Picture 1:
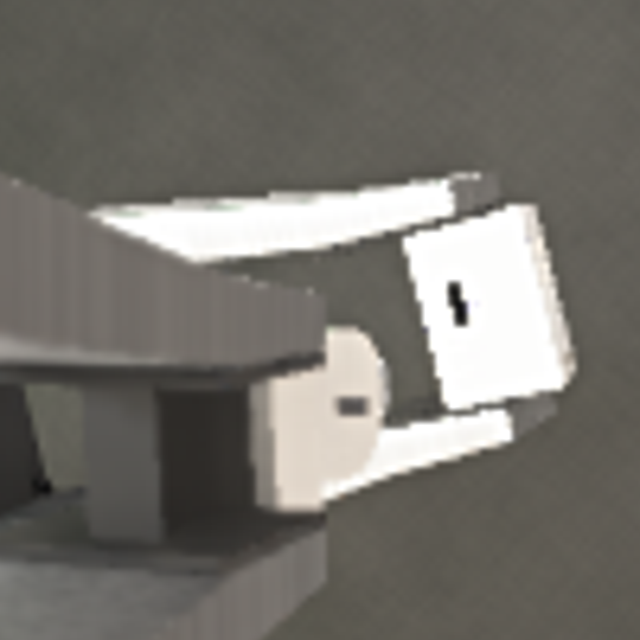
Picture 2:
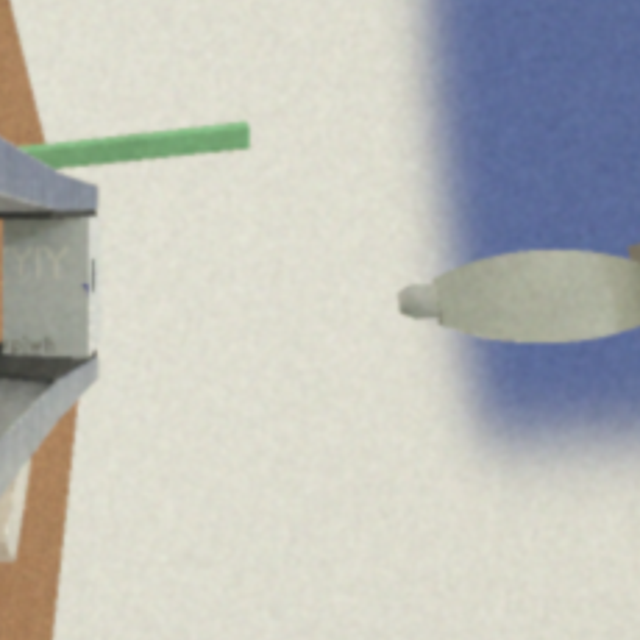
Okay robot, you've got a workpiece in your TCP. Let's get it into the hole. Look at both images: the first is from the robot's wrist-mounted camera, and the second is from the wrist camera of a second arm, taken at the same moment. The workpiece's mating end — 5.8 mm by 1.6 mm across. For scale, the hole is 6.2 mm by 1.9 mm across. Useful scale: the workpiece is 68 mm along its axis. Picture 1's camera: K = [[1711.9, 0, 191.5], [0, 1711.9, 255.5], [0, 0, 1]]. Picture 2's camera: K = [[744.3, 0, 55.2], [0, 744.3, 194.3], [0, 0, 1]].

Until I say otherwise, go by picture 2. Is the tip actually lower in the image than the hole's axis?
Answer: Yes
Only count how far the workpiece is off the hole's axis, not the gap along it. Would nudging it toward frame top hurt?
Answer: No
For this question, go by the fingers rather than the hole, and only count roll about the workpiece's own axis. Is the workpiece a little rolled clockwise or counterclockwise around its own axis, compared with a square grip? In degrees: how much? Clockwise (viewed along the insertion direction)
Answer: Unclear from this view: somewhere between 7.0° clockwise and 30.0° counterclockwise. I'd look again from closer, or from another side.
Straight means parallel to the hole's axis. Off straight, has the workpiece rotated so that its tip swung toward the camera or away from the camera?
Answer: Away from the camera
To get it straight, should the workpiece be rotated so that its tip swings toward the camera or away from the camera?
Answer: Toward the camera
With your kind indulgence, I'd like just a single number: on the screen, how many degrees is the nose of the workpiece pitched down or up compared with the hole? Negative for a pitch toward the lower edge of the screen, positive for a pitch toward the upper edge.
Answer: -4.4°
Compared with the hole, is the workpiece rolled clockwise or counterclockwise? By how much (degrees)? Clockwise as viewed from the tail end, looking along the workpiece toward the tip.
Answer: Can't tell exactly from this view: somewhere between 41.0° clockwise and 4.0° clockwise. I'd look again from closer, or from another side.
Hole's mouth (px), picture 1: (457, 305)
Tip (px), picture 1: (384, 387)
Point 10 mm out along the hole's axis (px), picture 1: (445, 313)
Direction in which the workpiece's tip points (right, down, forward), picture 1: [0.39, -0.01, 0.92]
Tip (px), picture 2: (398, 302)
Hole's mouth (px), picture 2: (93, 275)
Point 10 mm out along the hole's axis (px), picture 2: (146, 276)
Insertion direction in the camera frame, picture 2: [-0.98, 0.00, 0.20]
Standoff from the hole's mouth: 53 mm
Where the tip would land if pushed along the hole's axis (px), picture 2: (93, 294)
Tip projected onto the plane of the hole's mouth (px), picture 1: (464, 329)
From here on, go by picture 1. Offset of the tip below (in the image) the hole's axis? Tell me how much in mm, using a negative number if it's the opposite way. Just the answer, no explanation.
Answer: 3
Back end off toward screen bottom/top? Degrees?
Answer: Toward screen top, 3.8°
